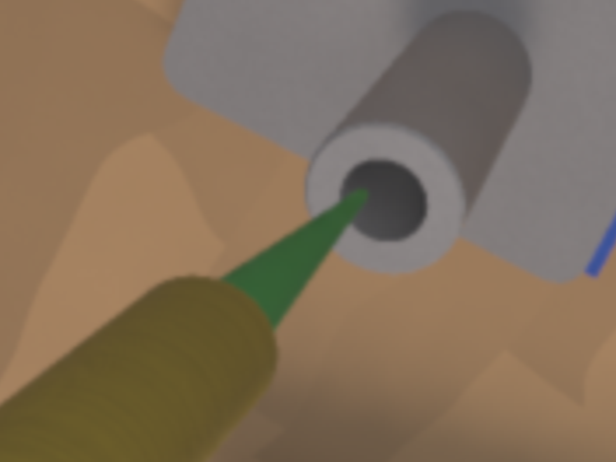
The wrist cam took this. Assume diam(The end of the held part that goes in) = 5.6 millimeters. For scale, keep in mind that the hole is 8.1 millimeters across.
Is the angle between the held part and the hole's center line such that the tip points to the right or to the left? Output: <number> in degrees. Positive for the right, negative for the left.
-1
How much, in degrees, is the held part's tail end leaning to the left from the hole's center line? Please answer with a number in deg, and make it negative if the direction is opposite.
-1
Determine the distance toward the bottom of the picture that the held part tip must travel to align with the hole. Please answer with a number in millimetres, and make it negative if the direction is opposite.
3
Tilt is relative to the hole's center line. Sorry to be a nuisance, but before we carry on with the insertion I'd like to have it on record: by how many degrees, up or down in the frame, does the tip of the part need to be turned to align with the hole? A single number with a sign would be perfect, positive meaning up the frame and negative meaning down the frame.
+7°
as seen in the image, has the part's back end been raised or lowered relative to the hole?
it's been raised.
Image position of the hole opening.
(383, 201)
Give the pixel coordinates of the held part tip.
(361, 194)
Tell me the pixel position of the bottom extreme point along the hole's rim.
(388, 242)
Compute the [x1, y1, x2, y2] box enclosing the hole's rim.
[339, 159, 427, 241]
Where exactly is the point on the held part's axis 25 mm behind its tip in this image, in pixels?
(283, 269)
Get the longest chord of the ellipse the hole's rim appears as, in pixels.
91
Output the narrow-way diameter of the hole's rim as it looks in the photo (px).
80
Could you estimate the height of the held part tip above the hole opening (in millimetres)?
8
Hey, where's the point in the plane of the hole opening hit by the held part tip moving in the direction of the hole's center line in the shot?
(383, 165)
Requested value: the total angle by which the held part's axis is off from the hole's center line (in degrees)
7
